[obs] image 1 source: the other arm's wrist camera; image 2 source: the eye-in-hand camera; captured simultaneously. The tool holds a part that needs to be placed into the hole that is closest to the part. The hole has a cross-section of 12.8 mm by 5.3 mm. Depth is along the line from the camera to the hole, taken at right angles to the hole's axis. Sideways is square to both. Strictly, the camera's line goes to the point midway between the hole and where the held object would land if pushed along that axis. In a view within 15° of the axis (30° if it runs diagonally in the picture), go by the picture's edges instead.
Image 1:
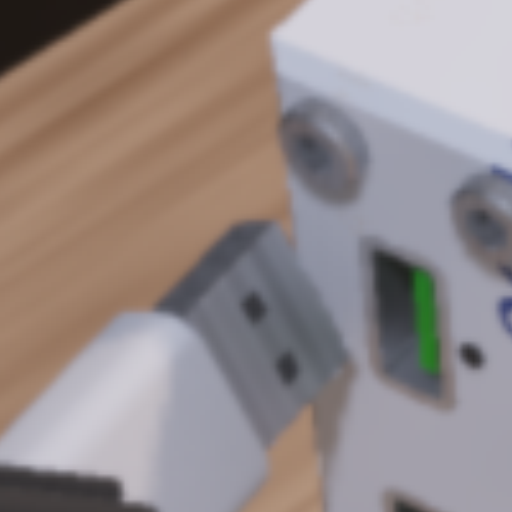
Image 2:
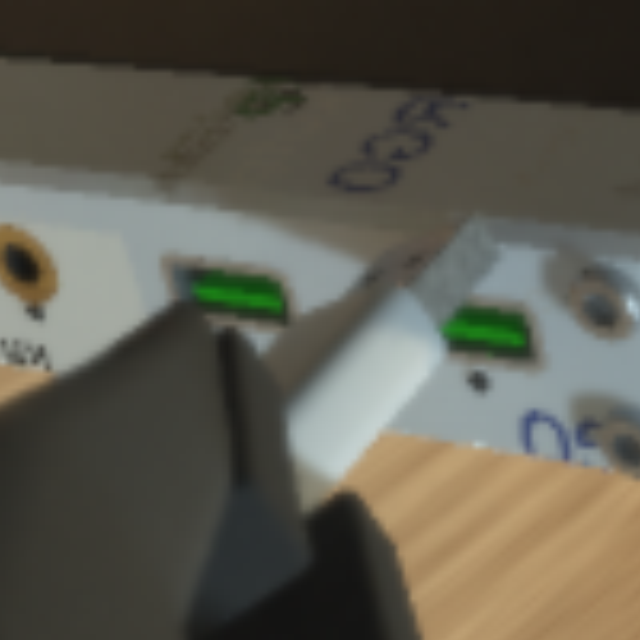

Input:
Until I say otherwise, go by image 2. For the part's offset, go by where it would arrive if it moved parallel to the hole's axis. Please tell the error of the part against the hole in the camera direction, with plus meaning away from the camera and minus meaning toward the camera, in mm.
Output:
-6.3 mm
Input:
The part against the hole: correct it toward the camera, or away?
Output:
away
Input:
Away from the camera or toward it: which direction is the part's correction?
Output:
Away from the camera.
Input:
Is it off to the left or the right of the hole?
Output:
left
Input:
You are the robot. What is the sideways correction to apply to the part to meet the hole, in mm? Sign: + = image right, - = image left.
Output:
+5.9 mm
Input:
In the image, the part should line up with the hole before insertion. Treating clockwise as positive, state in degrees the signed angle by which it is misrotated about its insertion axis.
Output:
-27°
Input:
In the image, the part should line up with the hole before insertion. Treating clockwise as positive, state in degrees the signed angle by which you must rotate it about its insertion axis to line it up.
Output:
+27°
